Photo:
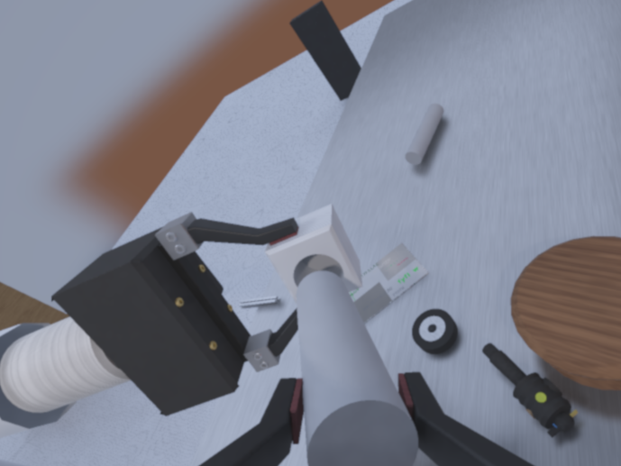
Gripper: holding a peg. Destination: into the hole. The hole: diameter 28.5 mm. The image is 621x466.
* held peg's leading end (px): (321, 295)
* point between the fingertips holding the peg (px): (351, 389)
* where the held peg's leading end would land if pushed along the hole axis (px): (322, 283)

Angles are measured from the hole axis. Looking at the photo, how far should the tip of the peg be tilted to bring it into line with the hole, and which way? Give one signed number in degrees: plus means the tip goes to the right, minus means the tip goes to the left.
6°

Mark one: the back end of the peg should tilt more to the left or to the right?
left
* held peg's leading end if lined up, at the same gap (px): (317, 288)

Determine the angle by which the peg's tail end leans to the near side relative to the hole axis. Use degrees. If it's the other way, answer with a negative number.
15

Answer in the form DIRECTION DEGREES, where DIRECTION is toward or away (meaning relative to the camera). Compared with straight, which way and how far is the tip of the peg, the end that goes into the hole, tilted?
away 15
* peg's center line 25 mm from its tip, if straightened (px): (319, 324)
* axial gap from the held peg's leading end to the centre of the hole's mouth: 12.1 mm

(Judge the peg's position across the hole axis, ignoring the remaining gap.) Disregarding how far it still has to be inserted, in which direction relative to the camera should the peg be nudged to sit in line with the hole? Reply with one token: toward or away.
toward

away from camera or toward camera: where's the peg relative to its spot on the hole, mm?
away from camera, 4.3 mm
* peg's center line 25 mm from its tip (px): (326, 312)
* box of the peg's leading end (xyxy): [296, 270, 346, 318]
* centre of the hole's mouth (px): (318, 276)
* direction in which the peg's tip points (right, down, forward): [-0.16, -0.19, 0.97]
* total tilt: 16°
